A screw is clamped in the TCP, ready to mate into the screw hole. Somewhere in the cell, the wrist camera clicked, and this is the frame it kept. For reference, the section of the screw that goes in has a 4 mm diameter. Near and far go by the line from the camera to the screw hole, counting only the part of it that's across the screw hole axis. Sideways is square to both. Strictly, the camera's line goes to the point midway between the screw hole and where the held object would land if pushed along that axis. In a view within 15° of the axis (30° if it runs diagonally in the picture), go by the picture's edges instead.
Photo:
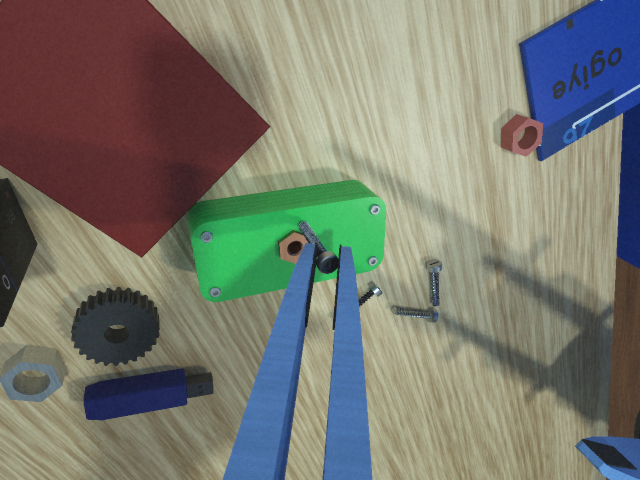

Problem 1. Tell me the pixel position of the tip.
(303, 225)

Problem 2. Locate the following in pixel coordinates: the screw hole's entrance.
(295, 248)

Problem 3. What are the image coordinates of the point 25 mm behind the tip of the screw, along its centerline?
(327, 262)

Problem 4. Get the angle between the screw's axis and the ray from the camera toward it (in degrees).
37 degrees

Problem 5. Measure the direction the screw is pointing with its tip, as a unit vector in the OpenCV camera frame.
[-0.36, -0.53, 0.77]

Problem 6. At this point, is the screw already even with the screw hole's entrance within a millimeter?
yes

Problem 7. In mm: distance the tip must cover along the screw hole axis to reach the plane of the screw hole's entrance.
0.4 mm

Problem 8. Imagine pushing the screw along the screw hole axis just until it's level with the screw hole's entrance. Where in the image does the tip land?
(303, 225)

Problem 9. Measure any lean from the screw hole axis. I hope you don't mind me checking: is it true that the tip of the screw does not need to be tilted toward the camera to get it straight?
Yes

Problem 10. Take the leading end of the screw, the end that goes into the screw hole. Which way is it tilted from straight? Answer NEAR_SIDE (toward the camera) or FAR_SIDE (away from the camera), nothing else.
NEAR_SIDE

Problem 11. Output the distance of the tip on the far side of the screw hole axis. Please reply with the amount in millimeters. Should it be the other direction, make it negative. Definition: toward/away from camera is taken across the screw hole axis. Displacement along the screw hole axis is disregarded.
-6.9

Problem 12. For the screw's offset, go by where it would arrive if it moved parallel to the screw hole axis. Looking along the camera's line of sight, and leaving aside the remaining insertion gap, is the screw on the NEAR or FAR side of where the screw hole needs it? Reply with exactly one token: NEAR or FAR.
NEAR
